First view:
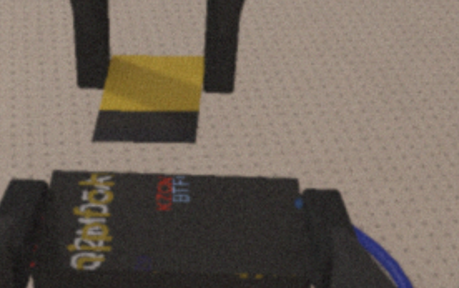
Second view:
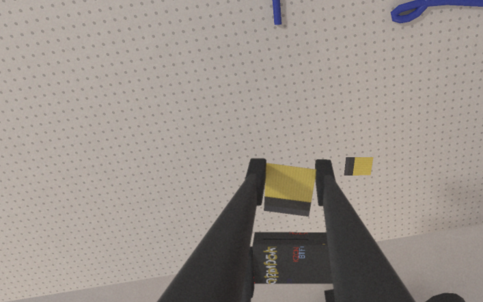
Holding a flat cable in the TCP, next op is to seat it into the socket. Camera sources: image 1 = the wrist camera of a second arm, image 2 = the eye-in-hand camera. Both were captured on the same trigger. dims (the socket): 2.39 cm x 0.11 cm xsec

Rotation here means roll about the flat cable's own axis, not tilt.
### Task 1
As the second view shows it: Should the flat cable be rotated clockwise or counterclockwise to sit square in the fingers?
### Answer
counterclockwise
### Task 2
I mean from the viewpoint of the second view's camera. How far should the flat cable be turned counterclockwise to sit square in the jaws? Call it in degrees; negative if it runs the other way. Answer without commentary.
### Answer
6
